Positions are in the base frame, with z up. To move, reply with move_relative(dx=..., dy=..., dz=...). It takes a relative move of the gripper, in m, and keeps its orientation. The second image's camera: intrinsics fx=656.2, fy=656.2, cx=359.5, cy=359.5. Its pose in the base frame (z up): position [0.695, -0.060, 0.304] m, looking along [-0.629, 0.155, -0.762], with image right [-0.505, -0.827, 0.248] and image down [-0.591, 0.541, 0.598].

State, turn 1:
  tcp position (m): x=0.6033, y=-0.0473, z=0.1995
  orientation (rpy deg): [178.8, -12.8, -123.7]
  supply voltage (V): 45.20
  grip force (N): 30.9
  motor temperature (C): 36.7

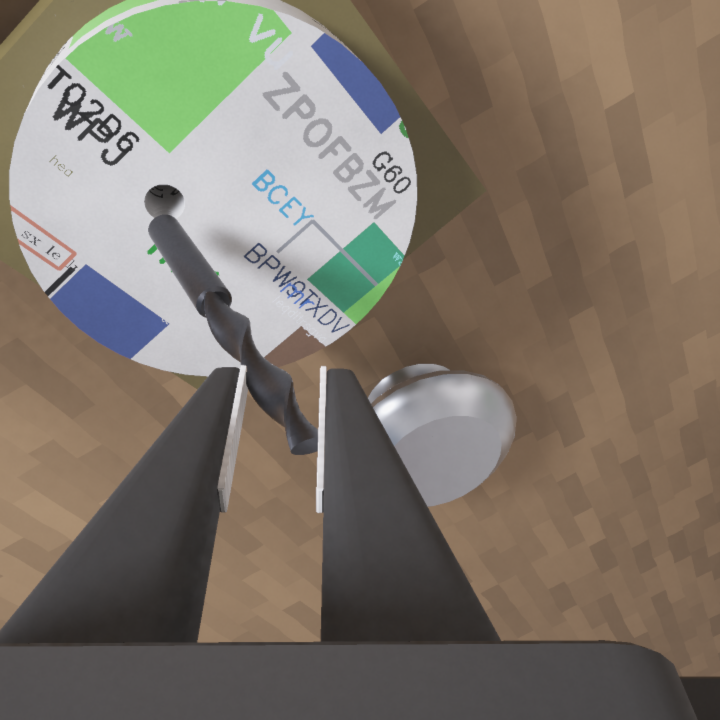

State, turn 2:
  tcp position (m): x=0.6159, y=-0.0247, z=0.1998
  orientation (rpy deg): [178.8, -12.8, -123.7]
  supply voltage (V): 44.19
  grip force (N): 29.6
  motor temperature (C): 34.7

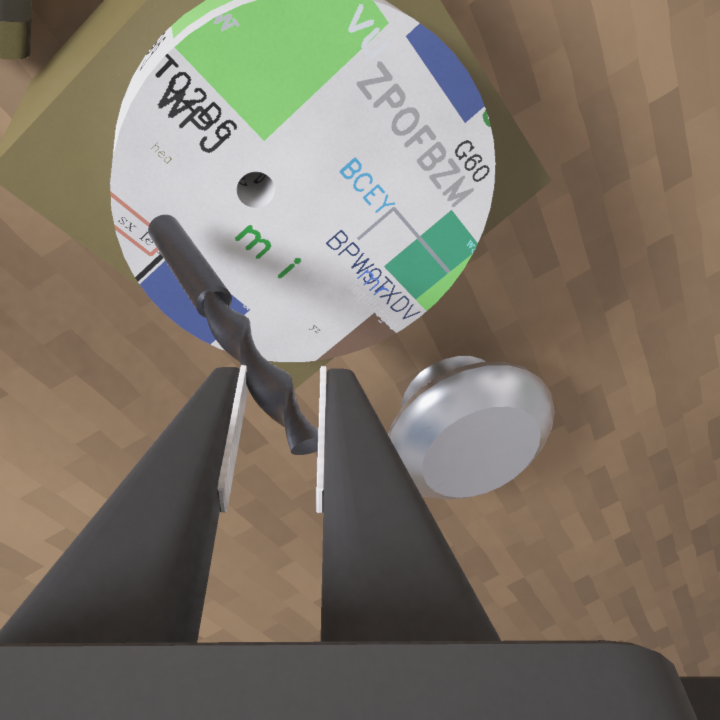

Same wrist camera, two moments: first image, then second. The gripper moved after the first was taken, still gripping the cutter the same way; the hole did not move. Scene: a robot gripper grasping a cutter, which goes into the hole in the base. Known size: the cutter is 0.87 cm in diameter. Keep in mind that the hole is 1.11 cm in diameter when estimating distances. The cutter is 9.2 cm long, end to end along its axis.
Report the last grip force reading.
29.6 N
